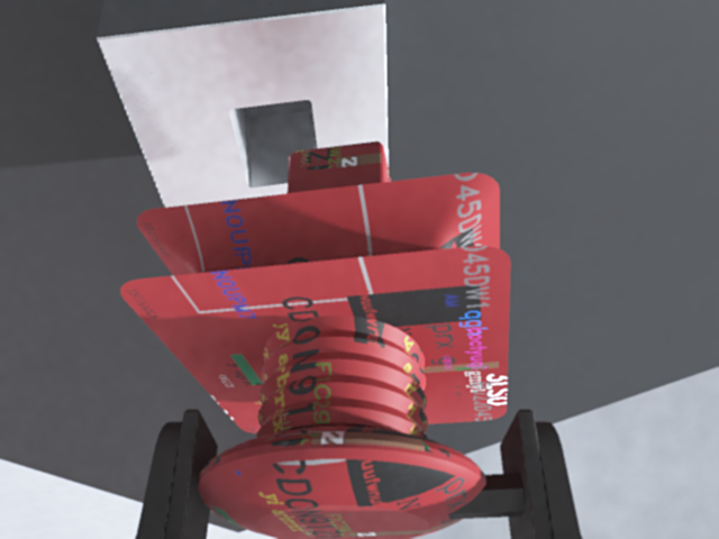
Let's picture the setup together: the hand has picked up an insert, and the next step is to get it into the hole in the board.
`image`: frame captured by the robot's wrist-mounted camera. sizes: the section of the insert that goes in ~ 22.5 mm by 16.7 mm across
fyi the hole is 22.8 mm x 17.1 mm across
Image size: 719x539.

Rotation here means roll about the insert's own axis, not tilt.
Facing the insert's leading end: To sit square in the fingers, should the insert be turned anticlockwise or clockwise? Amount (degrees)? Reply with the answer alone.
Anticlockwise, 9.8°
